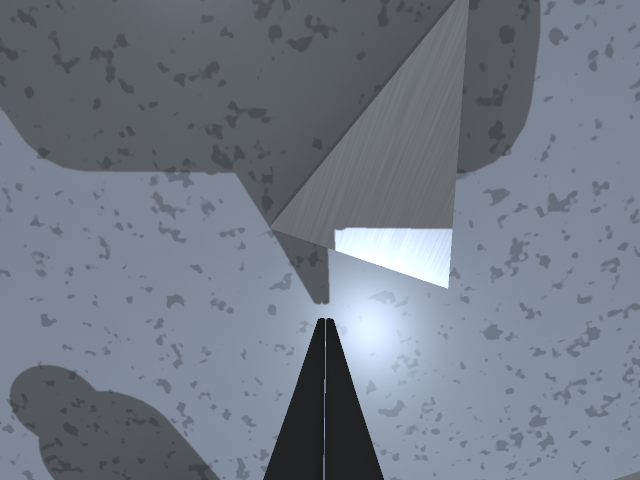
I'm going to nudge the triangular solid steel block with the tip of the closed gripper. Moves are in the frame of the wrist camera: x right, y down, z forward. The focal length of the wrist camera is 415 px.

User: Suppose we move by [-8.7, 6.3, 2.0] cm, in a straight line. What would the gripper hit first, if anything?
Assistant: Nothing

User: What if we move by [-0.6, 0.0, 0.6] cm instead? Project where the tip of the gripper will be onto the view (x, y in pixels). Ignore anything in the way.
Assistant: [310, 321]
